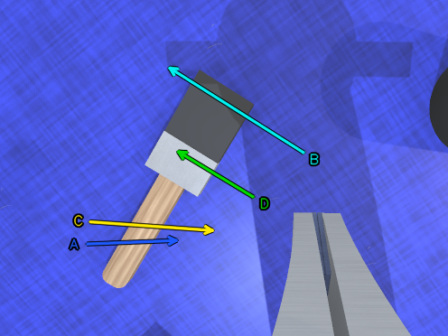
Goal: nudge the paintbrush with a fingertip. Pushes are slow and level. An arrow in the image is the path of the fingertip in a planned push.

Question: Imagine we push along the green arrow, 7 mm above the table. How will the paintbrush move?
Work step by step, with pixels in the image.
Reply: The push goes from [253, 196] to [178, 151].
In the image, it goes mostly left.
The center of mass is at [177, 174].
The push's line passes above the center of mass.
Pushing left, above the center of mass, turns it counterclockwise.
Answer: It slides, and turns counterclockwise by about 20° (seen from above).
